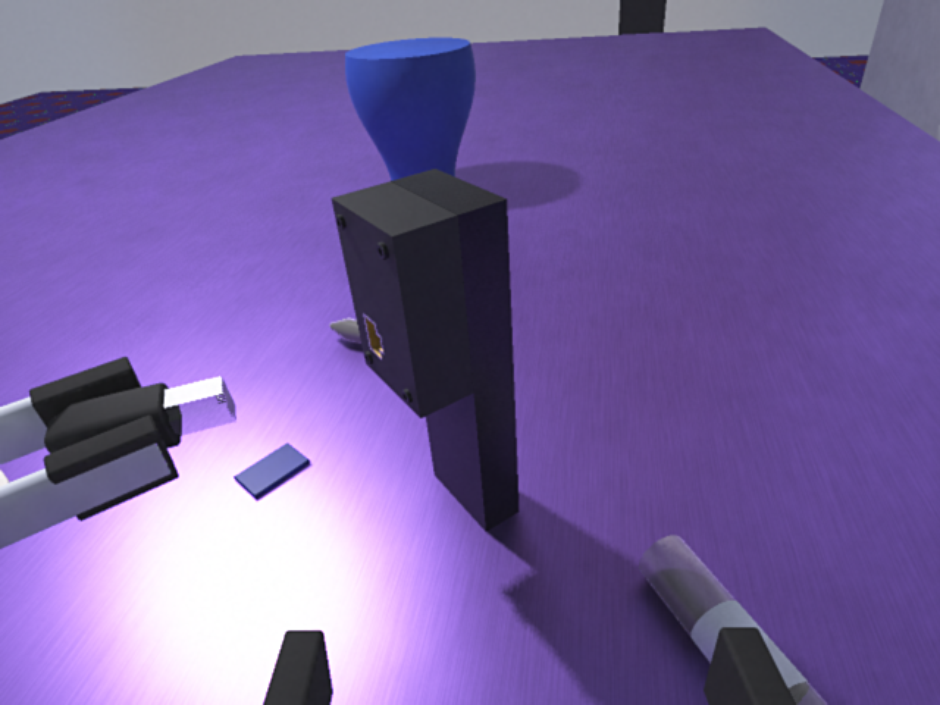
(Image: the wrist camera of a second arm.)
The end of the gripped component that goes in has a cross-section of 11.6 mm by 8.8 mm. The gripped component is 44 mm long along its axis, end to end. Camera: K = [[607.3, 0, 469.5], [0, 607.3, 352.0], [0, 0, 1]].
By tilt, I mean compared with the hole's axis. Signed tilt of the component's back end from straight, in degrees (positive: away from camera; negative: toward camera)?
+16°
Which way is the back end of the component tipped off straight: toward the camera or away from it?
The back end is tipped away from the camera.
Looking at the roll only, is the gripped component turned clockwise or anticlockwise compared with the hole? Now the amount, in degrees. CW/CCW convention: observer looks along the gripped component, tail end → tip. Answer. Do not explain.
8° clockwise
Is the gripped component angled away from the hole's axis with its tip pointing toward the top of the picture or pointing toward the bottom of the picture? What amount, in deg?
8° down
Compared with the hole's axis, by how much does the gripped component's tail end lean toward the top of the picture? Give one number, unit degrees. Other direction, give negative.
+8
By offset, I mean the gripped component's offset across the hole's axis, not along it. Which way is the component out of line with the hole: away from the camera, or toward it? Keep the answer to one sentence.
It is out of line toward the camera.
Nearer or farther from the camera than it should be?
nearer
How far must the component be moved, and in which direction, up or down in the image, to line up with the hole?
1 mm up
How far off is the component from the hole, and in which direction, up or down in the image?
1 mm down
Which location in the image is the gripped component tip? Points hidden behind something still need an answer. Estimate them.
(229, 399)
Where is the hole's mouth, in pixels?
(372, 336)
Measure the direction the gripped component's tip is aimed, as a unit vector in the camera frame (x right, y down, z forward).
[0.95, -0.24, 0.18]
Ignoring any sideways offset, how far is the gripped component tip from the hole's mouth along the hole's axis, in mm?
45 mm
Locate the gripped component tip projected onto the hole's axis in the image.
(227, 395)
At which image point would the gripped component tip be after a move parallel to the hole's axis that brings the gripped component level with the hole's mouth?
(376, 339)
